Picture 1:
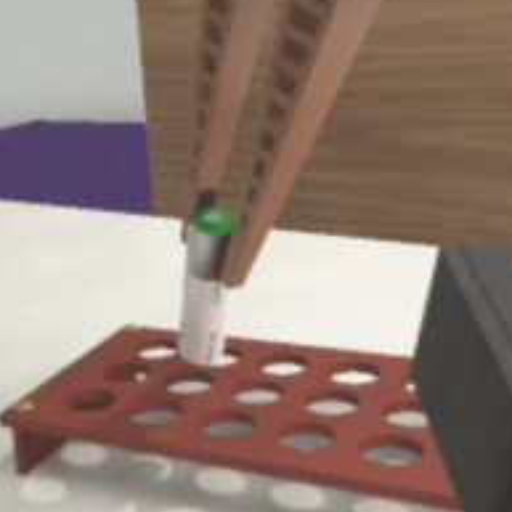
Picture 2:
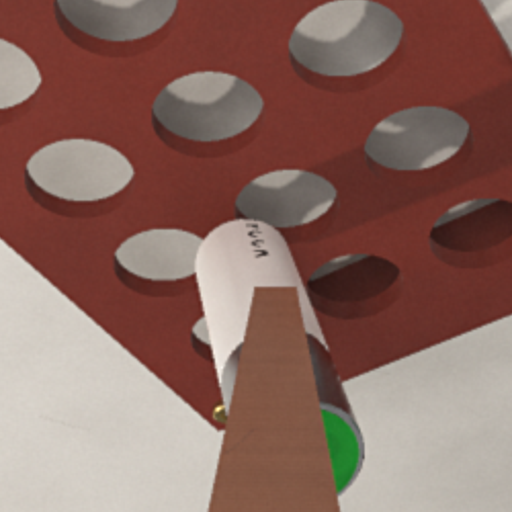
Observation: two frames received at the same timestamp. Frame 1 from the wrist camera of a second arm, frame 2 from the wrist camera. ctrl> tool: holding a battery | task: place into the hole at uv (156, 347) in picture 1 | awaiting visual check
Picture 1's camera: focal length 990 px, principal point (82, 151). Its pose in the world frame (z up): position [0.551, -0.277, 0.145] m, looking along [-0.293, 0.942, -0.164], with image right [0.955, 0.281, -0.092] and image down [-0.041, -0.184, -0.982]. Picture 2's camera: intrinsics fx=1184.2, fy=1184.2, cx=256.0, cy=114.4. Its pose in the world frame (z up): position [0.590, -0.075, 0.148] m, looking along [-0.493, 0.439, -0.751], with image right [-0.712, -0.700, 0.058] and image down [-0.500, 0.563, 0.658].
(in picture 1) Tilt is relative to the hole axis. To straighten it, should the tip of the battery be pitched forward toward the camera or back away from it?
The tip should be pitched forward toward the camera.

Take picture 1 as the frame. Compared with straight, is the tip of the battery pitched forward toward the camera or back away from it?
The tip is pitched back away from the camera.

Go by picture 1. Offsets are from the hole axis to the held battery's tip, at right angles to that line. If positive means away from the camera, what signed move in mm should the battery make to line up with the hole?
+23.7 mm

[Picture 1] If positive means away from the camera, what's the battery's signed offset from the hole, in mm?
-23.7 mm

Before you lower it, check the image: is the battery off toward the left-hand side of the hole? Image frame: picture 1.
No

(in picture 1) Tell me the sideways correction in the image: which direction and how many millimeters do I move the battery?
Left, 14.1 mm

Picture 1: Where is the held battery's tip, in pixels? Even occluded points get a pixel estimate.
(200, 349)

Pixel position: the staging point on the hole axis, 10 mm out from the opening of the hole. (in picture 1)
(154, 319)

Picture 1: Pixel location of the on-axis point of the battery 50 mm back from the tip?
(213, 220)

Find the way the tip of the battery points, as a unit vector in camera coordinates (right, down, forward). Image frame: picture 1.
[-0.01, 0.85, 0.52]

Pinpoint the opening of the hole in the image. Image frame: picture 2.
(238, 337)

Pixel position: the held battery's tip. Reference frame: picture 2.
(242, 261)

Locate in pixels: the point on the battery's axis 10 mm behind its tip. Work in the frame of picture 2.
(251, 292)

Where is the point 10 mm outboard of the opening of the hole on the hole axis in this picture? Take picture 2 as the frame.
(241, 385)

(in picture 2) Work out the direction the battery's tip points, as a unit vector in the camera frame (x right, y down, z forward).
[-0.14, -0.32, 0.94]

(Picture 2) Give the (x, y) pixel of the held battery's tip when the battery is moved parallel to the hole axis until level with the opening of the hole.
(240, 225)

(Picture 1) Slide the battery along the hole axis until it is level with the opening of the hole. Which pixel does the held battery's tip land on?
(201, 372)

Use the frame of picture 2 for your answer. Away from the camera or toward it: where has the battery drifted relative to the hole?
Toward it

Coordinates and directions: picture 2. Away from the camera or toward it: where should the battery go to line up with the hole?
Away from it
